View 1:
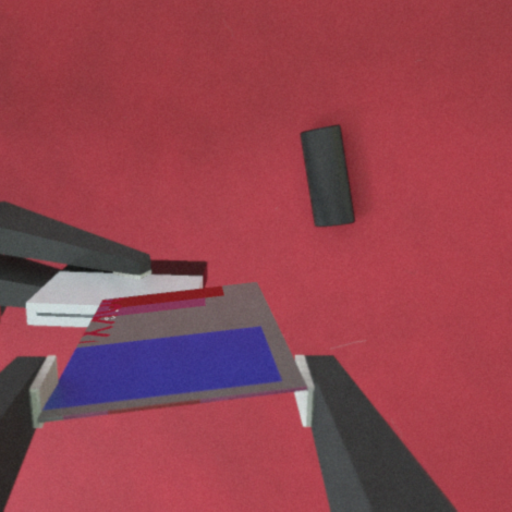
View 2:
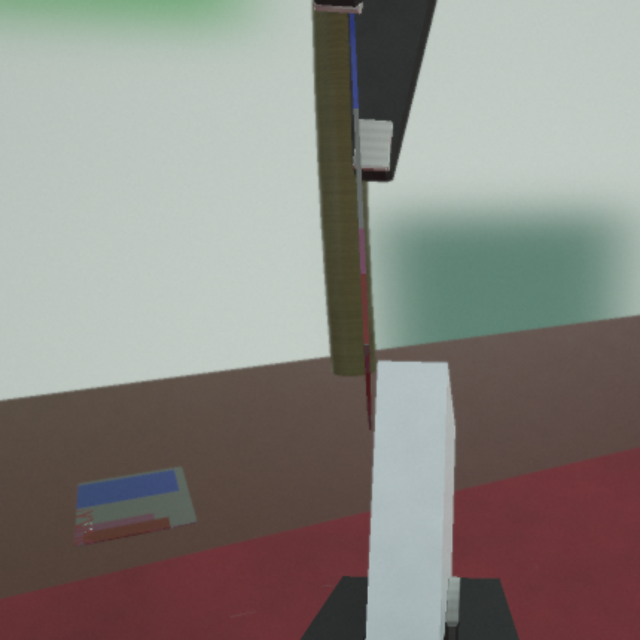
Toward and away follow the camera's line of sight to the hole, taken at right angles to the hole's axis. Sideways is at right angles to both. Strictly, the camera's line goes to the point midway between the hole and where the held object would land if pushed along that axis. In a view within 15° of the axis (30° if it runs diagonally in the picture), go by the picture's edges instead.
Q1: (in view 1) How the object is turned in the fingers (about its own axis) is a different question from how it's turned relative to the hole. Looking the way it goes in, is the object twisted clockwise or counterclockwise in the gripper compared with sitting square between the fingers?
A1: It's twisted counterclockwise in the gripper.
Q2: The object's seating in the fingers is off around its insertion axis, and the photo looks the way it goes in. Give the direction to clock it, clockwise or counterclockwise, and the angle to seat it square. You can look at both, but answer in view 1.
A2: clockwise, 6.1°
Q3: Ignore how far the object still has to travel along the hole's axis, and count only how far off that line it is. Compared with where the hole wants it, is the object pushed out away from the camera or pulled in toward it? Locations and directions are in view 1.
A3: Pulled in
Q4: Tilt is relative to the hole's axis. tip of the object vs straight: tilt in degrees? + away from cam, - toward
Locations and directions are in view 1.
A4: +8.7°
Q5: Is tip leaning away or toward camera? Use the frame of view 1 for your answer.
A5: away
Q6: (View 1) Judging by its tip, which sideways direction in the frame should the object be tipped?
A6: Right
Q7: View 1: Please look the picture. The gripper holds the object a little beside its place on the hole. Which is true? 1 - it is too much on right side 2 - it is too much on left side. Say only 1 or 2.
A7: 1
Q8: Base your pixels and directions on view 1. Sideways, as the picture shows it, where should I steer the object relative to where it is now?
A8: Further left
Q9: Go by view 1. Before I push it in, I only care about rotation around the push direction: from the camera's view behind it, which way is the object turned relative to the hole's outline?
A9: Counterclockwise
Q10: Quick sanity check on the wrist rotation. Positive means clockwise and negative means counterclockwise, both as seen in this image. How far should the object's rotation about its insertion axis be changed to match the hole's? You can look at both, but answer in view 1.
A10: 6.3°
